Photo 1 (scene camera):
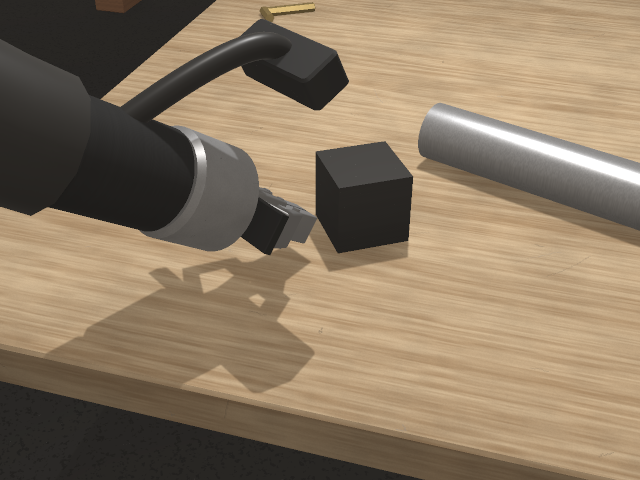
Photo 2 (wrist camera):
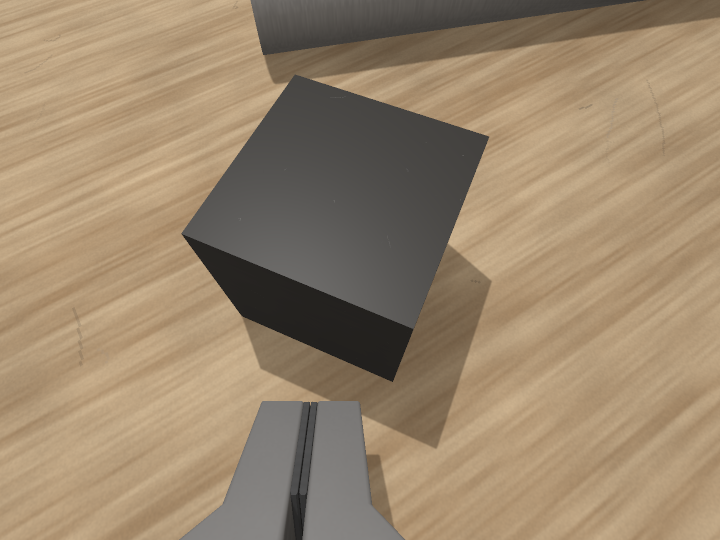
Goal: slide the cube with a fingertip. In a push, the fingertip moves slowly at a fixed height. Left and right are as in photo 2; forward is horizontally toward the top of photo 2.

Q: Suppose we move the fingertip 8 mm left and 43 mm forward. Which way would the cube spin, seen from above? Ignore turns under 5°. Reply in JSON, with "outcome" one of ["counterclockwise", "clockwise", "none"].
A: {"outcome": "clockwise"}

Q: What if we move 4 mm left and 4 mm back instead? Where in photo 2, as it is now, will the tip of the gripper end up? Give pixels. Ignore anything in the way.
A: (293, 451)

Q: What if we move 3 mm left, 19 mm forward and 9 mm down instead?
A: (307, 356)

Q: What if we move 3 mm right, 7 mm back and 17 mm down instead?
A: (330, 467)

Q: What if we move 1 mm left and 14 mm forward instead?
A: (313, 368)
